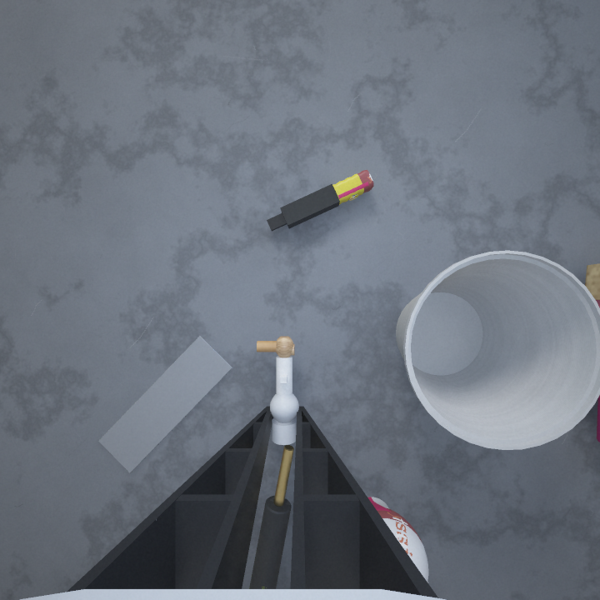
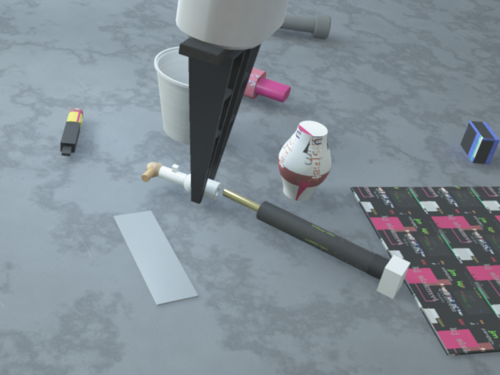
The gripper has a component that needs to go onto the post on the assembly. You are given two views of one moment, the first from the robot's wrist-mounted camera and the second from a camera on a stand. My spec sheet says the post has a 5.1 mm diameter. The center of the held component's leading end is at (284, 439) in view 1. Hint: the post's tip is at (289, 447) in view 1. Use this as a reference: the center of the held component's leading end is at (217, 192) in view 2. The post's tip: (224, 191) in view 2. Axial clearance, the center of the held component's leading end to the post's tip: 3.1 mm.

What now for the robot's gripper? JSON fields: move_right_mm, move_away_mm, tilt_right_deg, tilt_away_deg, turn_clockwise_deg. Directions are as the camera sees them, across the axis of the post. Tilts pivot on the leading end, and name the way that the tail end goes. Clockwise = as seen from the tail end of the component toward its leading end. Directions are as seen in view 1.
{"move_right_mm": 3.0, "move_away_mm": -0.3, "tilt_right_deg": 11, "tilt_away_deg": 0, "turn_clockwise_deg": 0}
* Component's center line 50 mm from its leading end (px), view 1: (284, 337)
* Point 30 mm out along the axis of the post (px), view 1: (300, 386)
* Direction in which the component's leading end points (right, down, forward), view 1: [0.00, 1.00, 0.00]
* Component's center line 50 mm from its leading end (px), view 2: (147, 167)
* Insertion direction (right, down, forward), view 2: [0.85, 0.41, -0.34]
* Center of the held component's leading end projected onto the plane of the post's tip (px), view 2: (221, 194)
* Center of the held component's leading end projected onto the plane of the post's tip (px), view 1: (283, 445)
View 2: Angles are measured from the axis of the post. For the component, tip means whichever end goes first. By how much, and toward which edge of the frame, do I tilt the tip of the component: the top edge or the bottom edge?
6° toward the bottom edge
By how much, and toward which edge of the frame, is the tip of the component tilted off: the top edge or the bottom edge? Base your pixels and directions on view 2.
6° toward the top edge
